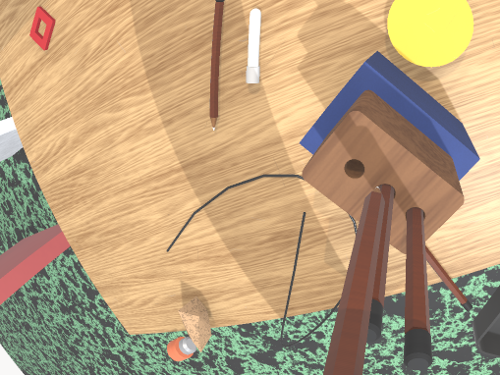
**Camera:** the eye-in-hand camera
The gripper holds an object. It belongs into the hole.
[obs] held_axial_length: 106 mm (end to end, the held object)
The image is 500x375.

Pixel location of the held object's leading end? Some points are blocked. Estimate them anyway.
x=377, y=187

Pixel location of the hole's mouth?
x=354, y=169

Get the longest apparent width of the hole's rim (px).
20 px

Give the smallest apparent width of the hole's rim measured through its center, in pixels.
19 px

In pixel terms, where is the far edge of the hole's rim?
x=352, y=178

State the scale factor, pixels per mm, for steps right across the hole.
2.5

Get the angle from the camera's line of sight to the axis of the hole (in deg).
23 degrees

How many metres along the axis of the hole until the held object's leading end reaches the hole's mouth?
0.010 m

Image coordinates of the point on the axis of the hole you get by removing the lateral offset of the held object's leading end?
x=350, y=179

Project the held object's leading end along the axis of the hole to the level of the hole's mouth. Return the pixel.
x=379, y=176

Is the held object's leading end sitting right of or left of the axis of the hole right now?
right

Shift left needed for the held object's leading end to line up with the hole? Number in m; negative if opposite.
0.010

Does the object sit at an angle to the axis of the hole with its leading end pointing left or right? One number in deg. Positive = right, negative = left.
0

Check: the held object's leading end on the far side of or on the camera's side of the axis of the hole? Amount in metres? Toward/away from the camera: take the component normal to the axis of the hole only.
0.000 m

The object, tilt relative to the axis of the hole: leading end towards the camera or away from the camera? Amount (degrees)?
0 degrees

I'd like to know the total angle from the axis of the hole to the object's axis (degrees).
0 degrees
